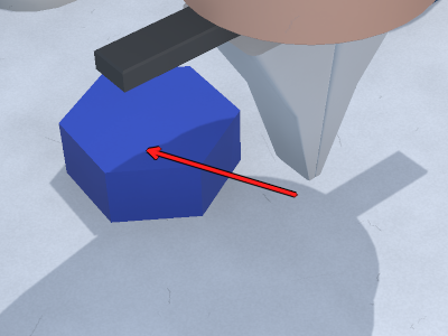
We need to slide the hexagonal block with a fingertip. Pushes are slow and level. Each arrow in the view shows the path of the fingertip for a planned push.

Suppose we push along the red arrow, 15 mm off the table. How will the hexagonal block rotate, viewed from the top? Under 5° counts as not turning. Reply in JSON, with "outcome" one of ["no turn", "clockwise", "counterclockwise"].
{"outcome": "clockwise"}
